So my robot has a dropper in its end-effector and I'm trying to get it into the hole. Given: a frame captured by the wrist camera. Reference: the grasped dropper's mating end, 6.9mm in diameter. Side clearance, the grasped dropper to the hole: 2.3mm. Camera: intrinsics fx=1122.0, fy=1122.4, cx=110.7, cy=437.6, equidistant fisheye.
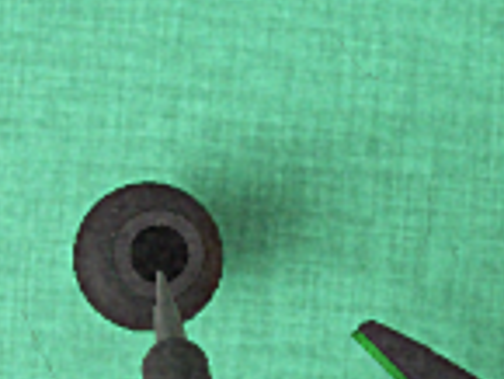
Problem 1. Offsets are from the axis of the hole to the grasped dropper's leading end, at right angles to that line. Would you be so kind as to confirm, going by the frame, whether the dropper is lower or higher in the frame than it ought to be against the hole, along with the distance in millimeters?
Lower, 4.0 mm
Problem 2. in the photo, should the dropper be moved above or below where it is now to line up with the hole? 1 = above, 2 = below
1
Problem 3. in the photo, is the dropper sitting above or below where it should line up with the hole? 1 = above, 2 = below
2
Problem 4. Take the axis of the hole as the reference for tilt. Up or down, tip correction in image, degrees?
Down 18°
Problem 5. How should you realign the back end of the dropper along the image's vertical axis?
Tilt it up
